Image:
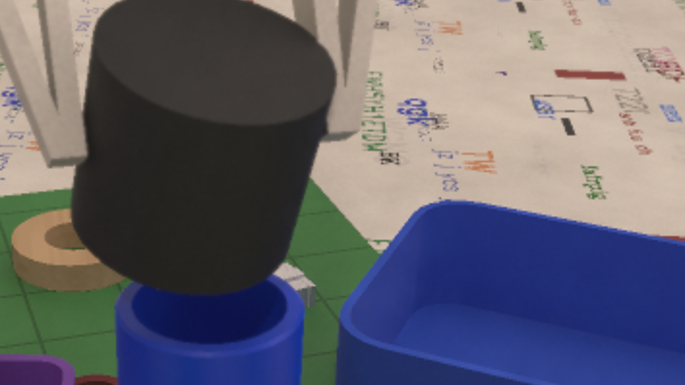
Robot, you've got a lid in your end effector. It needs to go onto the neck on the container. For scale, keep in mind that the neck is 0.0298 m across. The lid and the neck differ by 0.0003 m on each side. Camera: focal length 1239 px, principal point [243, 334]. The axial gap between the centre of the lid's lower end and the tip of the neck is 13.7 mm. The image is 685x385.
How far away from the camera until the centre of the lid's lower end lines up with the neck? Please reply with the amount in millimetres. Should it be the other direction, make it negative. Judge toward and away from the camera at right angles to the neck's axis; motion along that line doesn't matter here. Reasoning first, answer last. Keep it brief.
Bottom at [181, 221], neck at [209, 303]
Gap along the axis ≈ 13.7 mm
Pushed straight on, it lands at [182, 300]
Its miss has a component of 3.3 px away from the camera
Scale that way ≈ 3.16 px/mm
Offset = 3.3 / 3.16 = 1.0 mm
Answer: -1.0

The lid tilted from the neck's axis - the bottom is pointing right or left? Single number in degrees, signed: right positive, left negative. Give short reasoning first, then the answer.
Bottom at [181, 221]
20 mm back along its center line: [204, 111]
If it were straight, that would be at [179, 95]
The difference has a component of 24.6 px right
At about 7.05 px/mm, that's 24.6 / 7.05 = 3.5 mm
Its tail end leans asin(3.5 / 20) = 10° that way, so its bottom points left
Answer: -10

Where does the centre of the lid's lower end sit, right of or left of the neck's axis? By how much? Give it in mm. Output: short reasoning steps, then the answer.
Bottom at [181, 221], neck at [209, 303]
Gap along the axis ≈ 13.7 mm
Pushed straight on, it lands at [182, 300]
Its miss has a component of 27.8 px left
Scale that way ≈ 6.37 px/mm
Offset = 27.8 / 6.37 = 4.4 mm
Answer: Left, 4.4 mm

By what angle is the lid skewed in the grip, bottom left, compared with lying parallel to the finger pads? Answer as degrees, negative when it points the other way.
7

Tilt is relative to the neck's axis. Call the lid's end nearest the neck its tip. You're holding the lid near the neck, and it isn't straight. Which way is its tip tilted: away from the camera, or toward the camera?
away

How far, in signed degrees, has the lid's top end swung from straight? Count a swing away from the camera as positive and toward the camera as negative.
-12°
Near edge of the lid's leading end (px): [176, 294]
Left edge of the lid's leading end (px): [70, 206]
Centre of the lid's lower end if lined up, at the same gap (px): [210, 224]
